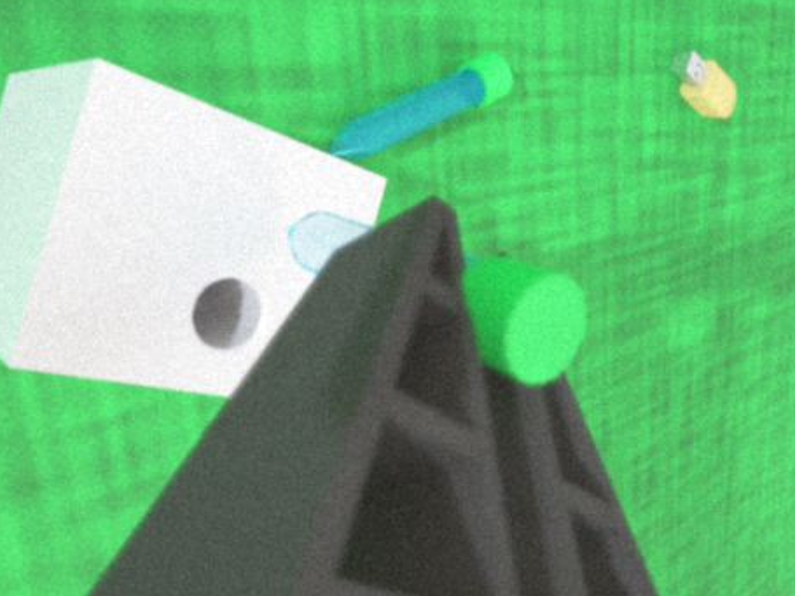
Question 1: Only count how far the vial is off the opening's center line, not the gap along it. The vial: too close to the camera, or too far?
Too far

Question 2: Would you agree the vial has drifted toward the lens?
No

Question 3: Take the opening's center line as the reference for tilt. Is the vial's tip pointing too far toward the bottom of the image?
No

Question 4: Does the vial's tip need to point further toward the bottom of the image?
Yes

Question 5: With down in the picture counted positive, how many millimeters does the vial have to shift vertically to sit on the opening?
16.1 mm

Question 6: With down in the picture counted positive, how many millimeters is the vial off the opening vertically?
-16.1 mm

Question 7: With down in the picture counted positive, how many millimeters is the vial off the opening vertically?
-16.1 mm
